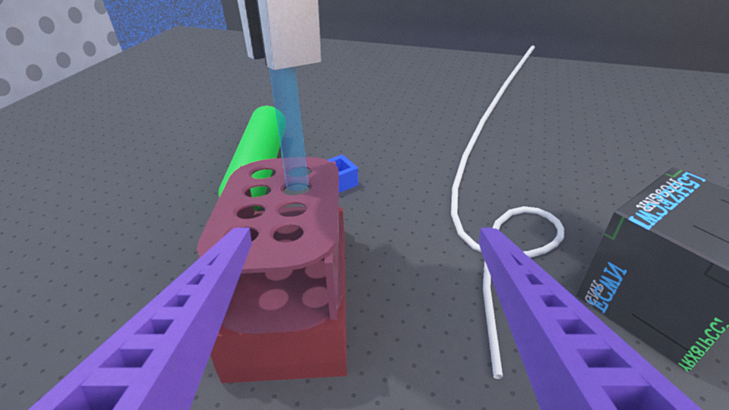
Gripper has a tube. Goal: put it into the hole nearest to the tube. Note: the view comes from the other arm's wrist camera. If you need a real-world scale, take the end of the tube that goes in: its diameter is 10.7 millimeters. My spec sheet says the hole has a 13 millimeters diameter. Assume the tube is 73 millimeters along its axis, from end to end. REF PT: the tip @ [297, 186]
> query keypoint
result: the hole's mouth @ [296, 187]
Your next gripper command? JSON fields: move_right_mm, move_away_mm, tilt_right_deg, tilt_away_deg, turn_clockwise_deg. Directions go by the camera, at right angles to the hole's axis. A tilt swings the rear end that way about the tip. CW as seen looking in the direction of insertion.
{"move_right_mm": -0.8, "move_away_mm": -0.3, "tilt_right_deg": 0, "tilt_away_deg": 0, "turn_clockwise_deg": 0}
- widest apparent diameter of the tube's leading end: 20 px
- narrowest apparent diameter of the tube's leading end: 9 px
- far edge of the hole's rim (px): [295, 181]
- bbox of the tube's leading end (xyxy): [287, 182, 307, 191]
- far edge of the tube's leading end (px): [297, 182]
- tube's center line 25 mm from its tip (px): [291, 139]
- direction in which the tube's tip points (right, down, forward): [0.03, 0.85, 0.53]
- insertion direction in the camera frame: [0.03, 0.85, 0.53]
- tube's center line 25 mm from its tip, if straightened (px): [291, 139]
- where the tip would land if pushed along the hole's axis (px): [297, 186]
